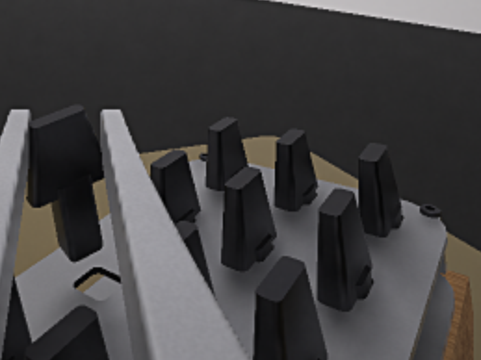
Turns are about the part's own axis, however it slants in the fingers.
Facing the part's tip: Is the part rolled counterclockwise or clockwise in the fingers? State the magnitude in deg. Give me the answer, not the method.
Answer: 25° clockwise

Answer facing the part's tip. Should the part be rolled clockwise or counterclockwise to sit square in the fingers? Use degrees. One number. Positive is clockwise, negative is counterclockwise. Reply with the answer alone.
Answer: -25
